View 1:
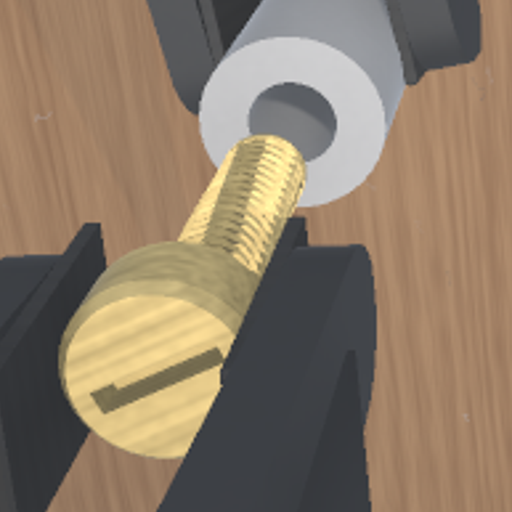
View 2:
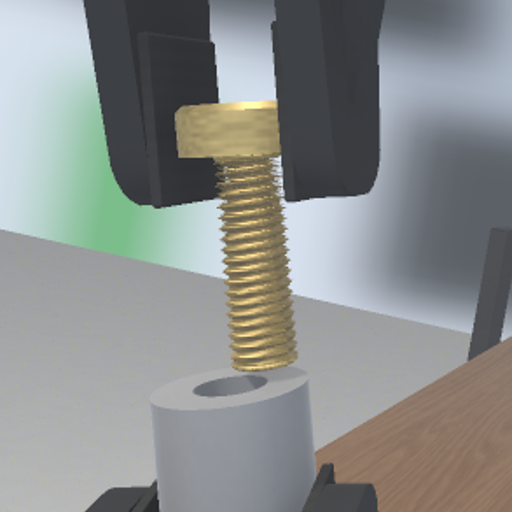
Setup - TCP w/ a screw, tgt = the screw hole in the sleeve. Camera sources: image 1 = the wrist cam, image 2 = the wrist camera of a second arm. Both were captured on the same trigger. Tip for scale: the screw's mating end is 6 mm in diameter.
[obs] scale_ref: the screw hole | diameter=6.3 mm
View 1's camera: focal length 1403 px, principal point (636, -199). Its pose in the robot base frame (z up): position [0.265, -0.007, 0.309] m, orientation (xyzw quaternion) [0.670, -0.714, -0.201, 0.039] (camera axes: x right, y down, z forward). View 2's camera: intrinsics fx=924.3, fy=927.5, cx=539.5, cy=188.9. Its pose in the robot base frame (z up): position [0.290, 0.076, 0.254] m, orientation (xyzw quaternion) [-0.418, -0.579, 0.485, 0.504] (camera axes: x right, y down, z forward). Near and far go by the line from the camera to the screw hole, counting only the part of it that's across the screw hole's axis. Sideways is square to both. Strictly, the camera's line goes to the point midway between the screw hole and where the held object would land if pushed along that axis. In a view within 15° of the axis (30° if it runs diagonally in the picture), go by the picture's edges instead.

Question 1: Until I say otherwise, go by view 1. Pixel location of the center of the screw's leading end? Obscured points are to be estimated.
(266, 169)

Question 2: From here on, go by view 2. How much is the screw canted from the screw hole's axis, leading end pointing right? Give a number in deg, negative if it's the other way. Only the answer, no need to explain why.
0.1

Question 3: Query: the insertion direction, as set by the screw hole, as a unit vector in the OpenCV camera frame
[0.06, 1.00, 0.08]

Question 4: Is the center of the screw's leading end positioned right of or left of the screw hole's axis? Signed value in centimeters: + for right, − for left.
0.31

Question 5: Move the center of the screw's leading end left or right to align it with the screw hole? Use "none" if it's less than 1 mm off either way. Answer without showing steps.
left

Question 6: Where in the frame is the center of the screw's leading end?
(265, 363)

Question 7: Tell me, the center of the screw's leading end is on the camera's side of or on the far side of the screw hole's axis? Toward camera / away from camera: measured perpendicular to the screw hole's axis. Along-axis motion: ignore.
far side

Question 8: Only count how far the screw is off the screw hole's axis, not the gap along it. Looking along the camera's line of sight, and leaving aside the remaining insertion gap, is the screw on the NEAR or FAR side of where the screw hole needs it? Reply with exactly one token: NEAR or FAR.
FAR

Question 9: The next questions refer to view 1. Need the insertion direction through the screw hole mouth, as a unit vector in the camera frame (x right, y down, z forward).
[0.00, -0.24, 0.97]

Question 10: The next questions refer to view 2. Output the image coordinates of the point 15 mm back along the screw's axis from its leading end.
(251, 198)

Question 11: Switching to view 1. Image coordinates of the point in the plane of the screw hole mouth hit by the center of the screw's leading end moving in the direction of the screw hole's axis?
(271, 161)

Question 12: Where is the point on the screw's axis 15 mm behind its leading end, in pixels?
(203, 290)

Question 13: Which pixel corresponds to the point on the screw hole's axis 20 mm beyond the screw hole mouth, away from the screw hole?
(210, 283)

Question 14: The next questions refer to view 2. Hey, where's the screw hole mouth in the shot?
(230, 385)

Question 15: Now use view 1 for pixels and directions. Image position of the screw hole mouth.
(292, 123)

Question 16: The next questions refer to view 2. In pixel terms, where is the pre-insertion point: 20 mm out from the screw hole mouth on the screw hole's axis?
(211, 158)

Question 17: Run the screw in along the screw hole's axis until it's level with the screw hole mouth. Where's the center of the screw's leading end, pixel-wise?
(266, 376)
